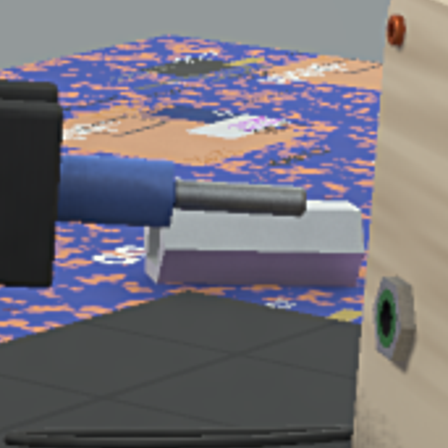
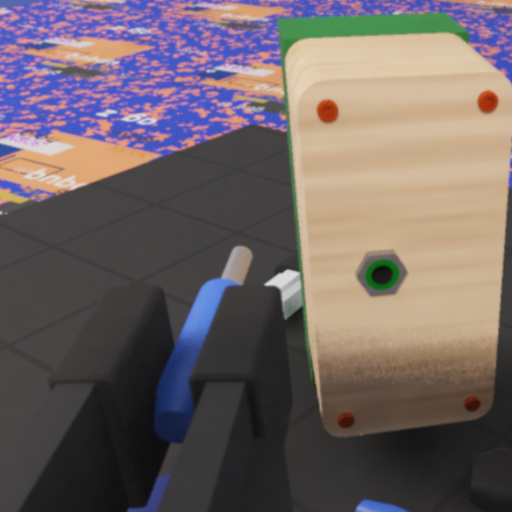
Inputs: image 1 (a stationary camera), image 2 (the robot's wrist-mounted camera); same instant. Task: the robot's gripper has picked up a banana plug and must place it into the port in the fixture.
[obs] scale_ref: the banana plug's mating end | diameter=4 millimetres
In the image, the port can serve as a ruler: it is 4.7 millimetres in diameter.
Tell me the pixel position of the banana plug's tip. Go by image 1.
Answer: (305, 202)
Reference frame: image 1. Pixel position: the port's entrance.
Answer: (386, 318)
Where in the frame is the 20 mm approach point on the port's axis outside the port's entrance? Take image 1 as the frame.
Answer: (234, 316)
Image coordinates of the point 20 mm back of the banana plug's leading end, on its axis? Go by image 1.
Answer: (156, 193)
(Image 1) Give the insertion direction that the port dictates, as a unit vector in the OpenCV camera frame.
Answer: [0.96, 0.03, 0.27]
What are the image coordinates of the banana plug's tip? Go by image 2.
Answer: (242, 253)
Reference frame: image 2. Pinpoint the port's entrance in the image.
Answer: (382, 275)
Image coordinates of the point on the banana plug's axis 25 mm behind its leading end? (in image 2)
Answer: (216, 322)
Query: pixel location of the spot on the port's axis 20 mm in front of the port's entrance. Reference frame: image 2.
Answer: (400, 324)
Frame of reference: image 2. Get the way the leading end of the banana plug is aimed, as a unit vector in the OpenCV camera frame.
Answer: [-0.02, -0.53, 0.85]
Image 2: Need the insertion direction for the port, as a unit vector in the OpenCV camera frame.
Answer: [-0.21, -0.52, 0.83]
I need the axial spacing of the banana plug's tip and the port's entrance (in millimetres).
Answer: 2.7
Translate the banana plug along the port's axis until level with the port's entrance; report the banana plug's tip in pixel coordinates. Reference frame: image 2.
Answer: (242, 247)
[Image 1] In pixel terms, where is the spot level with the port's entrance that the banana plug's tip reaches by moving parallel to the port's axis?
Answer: (324, 202)
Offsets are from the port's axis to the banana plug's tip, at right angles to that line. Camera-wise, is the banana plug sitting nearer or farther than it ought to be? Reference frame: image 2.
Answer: nearer
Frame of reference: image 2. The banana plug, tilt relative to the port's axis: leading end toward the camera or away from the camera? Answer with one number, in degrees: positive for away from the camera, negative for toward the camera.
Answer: 1
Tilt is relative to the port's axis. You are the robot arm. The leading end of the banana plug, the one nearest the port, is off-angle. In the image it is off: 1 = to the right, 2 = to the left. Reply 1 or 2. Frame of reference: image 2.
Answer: 1
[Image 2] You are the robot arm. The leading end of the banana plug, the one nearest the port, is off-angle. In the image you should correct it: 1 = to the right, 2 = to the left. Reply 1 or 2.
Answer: 2
